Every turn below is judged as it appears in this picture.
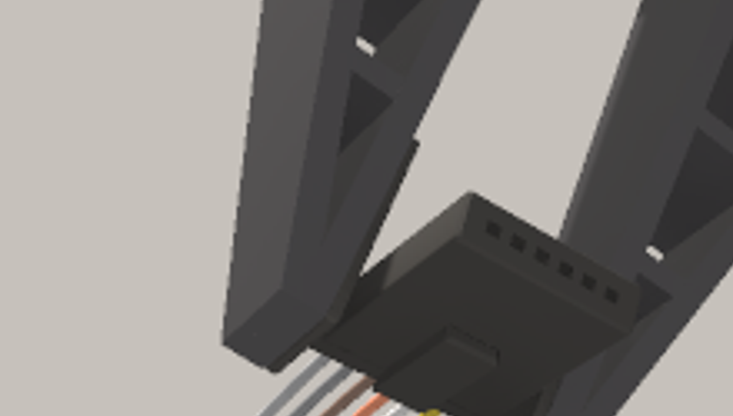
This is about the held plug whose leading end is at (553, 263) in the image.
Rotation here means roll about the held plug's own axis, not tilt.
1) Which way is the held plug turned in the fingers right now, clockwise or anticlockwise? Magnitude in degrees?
anticlockwise, 7°
